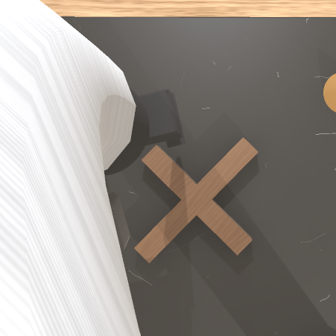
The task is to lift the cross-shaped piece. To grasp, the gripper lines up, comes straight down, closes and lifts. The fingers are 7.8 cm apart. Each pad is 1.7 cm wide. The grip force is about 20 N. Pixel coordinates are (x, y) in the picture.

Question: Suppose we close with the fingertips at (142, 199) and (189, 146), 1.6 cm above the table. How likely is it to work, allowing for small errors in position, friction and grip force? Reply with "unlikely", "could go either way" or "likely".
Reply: likely
